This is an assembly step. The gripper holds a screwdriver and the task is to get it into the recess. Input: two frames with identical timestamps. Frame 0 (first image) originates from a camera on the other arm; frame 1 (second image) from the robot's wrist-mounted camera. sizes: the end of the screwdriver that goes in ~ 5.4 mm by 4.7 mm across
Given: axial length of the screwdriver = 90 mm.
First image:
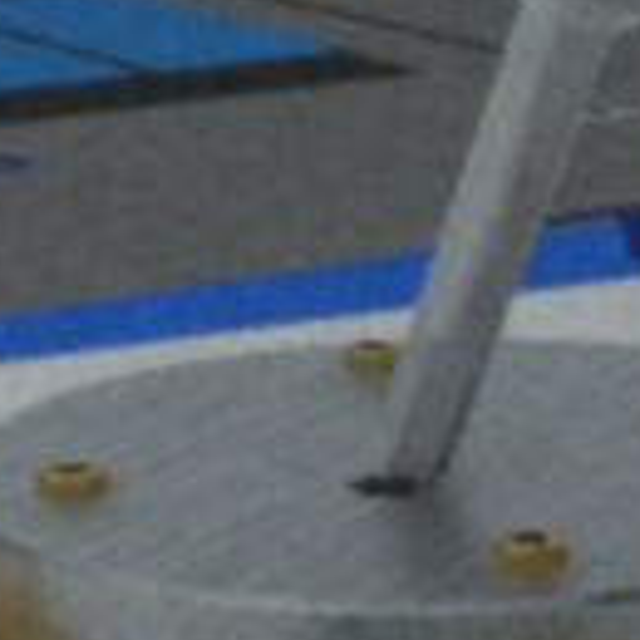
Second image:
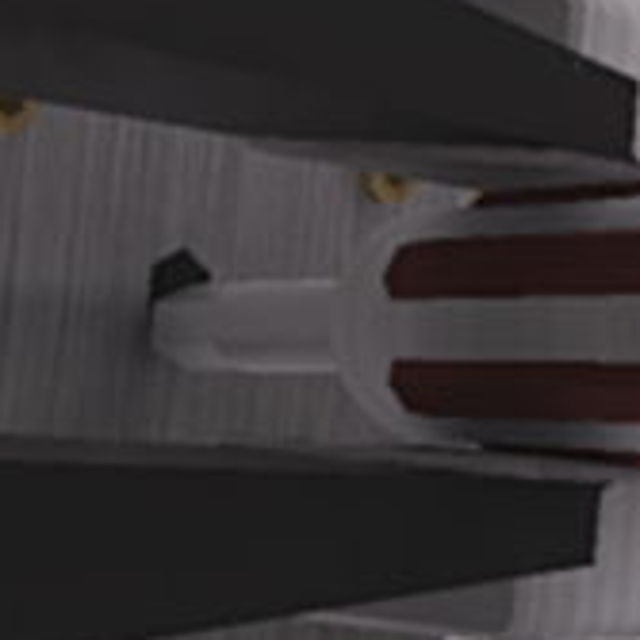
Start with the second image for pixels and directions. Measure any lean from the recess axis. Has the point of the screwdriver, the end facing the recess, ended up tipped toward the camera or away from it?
Away from it
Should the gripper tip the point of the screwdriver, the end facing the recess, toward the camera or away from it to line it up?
Toward the camera
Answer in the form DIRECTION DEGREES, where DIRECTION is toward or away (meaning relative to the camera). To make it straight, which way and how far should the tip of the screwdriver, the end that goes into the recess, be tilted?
toward 23
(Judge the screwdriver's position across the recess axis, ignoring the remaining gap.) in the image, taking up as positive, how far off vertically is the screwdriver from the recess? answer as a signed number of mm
-2 mm
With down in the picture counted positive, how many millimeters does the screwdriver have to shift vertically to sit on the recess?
-2 mm
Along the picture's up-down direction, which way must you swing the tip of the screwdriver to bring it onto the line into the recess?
Upward
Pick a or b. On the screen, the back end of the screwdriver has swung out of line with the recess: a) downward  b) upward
b
